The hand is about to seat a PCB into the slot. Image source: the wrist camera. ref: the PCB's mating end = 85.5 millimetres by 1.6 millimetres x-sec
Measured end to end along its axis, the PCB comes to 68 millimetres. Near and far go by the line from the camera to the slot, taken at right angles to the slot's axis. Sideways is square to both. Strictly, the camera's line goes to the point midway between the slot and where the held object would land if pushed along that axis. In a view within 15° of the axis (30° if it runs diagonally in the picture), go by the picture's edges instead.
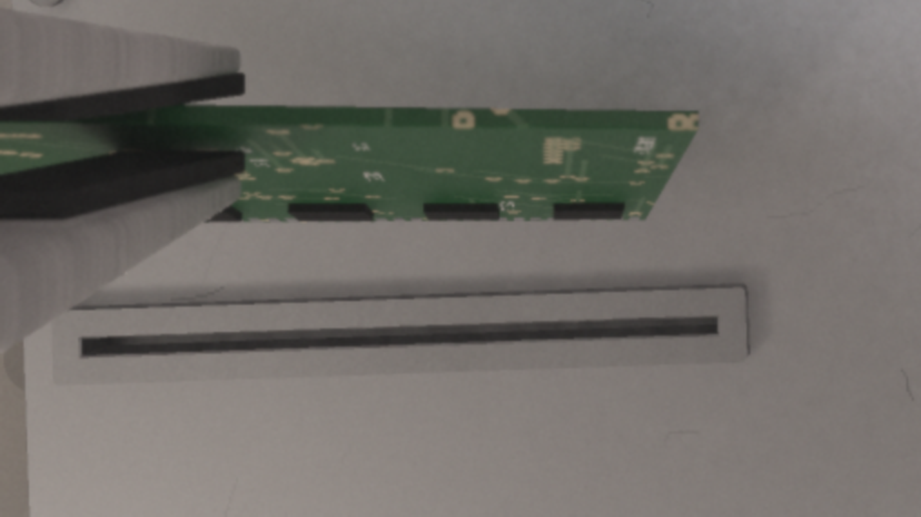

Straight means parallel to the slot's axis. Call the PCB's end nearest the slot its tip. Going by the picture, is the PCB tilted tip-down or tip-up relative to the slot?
tip-down
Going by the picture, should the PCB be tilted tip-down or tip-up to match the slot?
tip-up
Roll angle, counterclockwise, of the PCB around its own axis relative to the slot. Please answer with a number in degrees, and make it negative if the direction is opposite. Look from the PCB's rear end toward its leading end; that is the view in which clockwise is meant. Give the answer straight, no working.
-2
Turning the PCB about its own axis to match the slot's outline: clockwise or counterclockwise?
counterclockwise
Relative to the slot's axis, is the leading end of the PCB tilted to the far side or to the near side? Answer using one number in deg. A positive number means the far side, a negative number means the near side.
20
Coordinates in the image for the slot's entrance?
(399, 336)
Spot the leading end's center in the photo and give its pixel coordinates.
(284, 215)
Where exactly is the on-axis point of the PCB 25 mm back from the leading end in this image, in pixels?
(244, 188)
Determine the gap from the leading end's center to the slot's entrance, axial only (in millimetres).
22
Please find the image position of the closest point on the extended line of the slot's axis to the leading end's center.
(333, 378)
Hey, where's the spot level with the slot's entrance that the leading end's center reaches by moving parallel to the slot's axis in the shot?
(355, 191)
